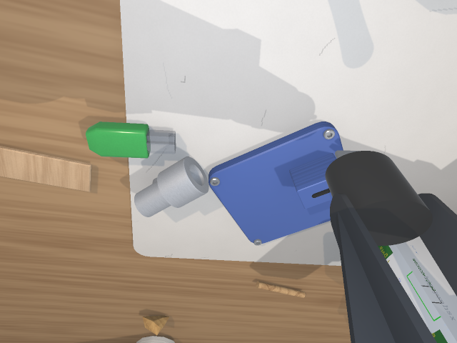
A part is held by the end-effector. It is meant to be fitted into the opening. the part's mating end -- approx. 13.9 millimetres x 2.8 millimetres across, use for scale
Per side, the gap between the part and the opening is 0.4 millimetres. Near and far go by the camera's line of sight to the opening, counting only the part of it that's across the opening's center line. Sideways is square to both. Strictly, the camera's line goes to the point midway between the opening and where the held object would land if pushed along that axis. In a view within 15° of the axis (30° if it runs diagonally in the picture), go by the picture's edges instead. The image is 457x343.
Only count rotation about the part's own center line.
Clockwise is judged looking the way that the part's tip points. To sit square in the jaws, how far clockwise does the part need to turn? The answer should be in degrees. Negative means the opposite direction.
0

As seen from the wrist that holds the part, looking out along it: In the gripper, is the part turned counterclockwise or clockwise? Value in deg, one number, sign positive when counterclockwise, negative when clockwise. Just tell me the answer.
0
